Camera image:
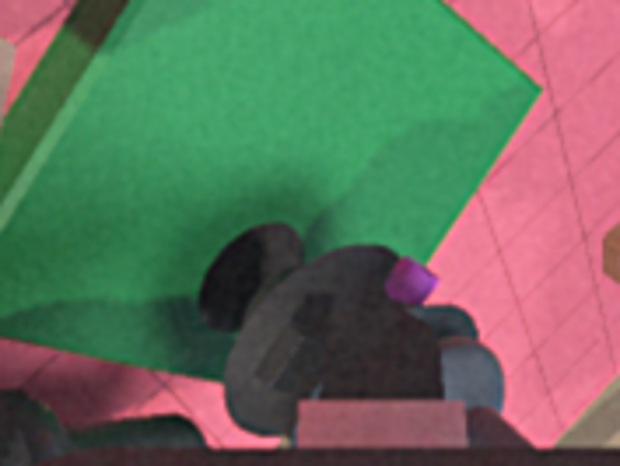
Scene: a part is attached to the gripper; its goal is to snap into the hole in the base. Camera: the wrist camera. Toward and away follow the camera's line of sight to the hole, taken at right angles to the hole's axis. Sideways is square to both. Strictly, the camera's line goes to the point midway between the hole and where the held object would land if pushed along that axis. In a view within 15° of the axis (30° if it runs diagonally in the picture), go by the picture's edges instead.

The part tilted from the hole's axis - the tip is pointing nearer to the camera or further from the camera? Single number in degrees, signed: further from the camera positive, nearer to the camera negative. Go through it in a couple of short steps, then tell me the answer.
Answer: If it were straight, the part would be seen about 54° from end-on
It's seen about 53° from end-on
Its tail end leans 54 - 53 = 1° nearer to the camera, so its tip points further from the camera
=> 1
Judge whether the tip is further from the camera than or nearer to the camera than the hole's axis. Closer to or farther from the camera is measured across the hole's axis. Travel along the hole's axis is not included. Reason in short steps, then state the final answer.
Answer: Tip at (286, 308), hole at (252, 278)
Gap along the axis ≈ 9.1 mm
Pushed straight in, it lands at (247, 273)
Its miss has a component of 6.8 px nearer to the camera
Scale that way ≈ 4.41 px/mm
Offset = 6.8 / 4.41 = 1.5 mm
=> Nearer
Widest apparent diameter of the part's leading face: 105 px
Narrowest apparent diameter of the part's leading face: 62 px
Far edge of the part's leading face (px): (309, 328)
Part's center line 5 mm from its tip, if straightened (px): (309, 328)
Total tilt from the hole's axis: 2 deg
